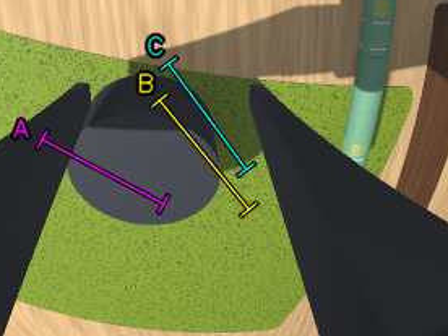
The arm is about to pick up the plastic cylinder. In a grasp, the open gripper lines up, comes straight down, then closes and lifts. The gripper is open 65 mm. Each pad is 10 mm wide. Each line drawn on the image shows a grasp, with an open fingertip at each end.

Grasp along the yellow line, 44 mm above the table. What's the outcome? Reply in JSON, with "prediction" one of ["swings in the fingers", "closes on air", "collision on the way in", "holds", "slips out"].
{"prediction": "closes on air"}
